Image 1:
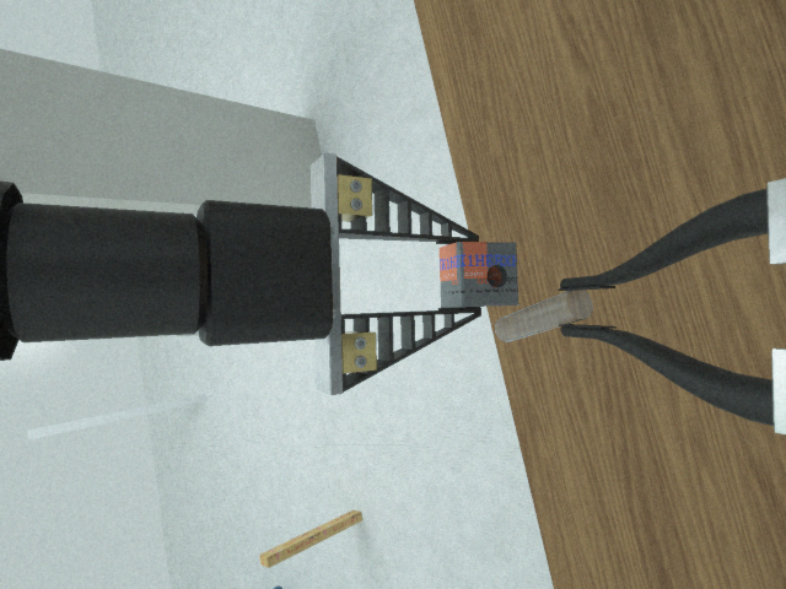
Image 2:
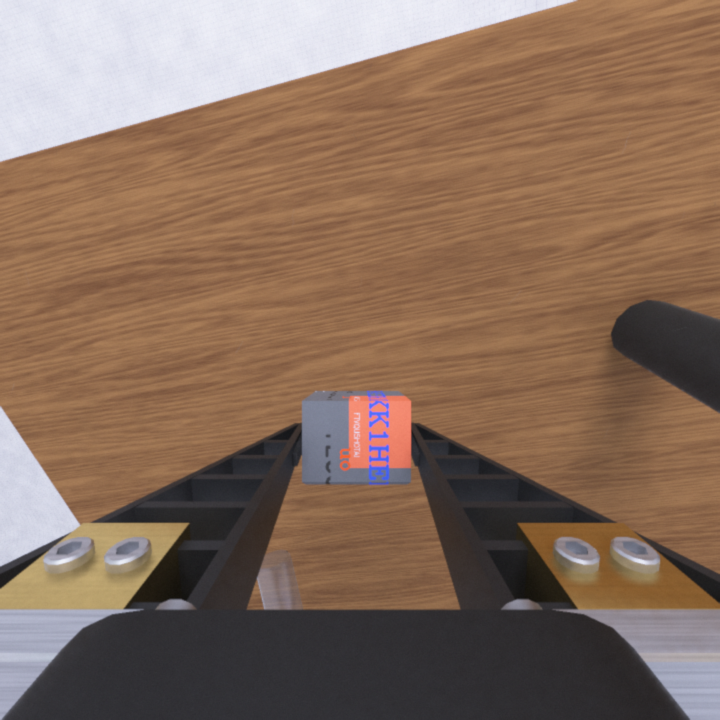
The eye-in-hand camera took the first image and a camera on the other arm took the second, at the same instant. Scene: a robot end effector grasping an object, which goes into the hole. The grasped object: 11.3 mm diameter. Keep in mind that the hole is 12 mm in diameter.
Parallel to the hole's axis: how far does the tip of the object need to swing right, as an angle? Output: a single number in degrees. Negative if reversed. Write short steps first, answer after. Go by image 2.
Tip at [272, 558]
10 mm back along its center line: [279, 589]
If it were straight, that would be at [272, 590]
The difference has a component of 7.3 px right
At about 3.21 px/mm, that's 7.3 / 3.21 = 2.3 mm
Its rear end leans asin(2.3 / 10) = 13° that way, so its tip points left
Answer: 13
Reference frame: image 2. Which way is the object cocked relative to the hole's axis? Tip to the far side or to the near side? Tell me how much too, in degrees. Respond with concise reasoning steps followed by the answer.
Tip at [272, 558]
10 mm back along its center line: [279, 589]
If it were straight, that would be at [272, 590]
The difference has a component of 0.7 px to the near side
At about 2.04 px/mm, that's 0.7 / 2.04 = 0.3 mm
Its rear end leans asin(0.3 / 10) = 2° that way, so its tip points to the far side
Answer: Far side, 2°
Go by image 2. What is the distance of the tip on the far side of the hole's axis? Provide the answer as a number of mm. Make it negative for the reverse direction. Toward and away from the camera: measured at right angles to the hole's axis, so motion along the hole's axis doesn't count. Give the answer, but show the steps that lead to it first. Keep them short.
Image 2: tip at [272, 558], hole at [353, 466]
Image 1: tip at [504, 330], hole at [497, 276]
Let g be the gap along the axis, d the offset away from image 2's camera, and s the offset to the right in image 2
s ≈ -27.2 mm
In image 2 it looks 28.3 mm out along the axis: 0.96 g - 0.29 d - 0.03 s = 28.3
In image 1 it looks 0.5 mm out along the axis: 0.54 g + 0.82 d + 0.19 s = 0.5
Solving: g = 25.6 mm, d = -10.0 mm
Answer: -10.0
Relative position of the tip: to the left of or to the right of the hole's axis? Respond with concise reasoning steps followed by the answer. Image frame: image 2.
Tip at [272, 558], hole at [353, 466]
Gap along the axis ≈ 25.7 mm
Pushed straight in, it lands at [272, 478]
Its miss has a component of 81.1 px left
Scale that way ≈ 2.98 px/mm
Offset = 81.1 / 2.98 = 27.2 mm
Answer: Left
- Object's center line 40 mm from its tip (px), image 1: [562, 309]
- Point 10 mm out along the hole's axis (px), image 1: [508, 274]
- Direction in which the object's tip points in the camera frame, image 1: [-0.32, 0.26, 0.91]
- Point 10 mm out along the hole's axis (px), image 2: [353, 494]
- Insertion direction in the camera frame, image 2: [0.00, -1.00, 0.00]
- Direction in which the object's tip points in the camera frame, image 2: [-0.23, -0.97, 0.01]
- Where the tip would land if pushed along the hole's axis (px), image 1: [475, 327]
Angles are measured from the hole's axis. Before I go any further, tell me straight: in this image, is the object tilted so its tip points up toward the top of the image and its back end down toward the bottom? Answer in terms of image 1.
No
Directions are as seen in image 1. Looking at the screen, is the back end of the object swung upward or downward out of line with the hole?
upward
